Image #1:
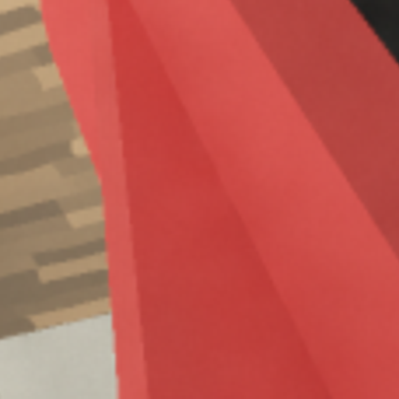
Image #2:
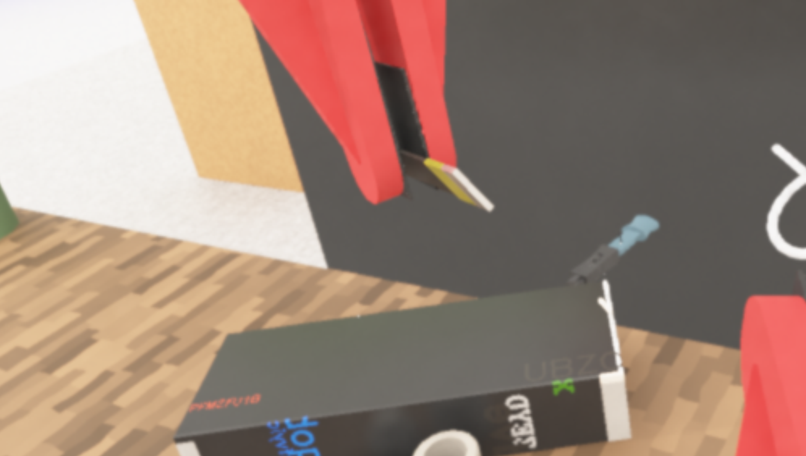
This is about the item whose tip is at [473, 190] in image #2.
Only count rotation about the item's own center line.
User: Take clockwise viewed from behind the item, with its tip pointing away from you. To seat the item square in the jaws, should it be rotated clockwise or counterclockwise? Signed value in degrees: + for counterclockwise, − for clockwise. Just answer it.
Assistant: 28.7
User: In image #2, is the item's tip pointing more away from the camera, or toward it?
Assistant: toward
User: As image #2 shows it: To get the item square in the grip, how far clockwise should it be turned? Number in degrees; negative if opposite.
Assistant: 28.7
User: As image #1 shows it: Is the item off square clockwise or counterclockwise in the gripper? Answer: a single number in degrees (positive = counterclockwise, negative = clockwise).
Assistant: -28.7
